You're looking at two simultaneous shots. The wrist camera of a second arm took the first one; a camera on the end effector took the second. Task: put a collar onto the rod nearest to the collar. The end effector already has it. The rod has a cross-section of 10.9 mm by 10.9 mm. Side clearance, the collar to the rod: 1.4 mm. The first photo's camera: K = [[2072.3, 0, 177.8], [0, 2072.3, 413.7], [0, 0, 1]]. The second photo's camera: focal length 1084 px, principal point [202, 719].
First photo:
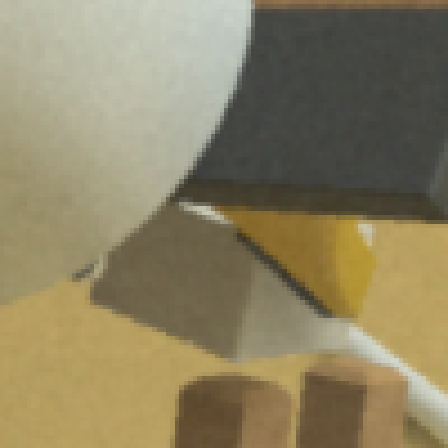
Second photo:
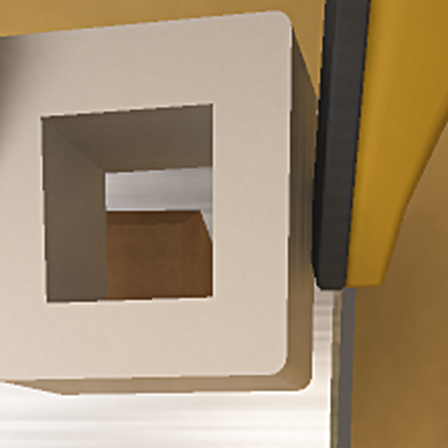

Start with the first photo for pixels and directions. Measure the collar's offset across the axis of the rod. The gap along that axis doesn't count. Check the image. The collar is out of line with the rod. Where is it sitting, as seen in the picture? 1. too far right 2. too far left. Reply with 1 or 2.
2

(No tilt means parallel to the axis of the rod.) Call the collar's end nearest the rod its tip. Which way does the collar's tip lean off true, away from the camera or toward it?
Away

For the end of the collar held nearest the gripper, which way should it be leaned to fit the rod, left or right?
left

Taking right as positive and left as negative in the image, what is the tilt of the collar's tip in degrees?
-6°

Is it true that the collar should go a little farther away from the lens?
No
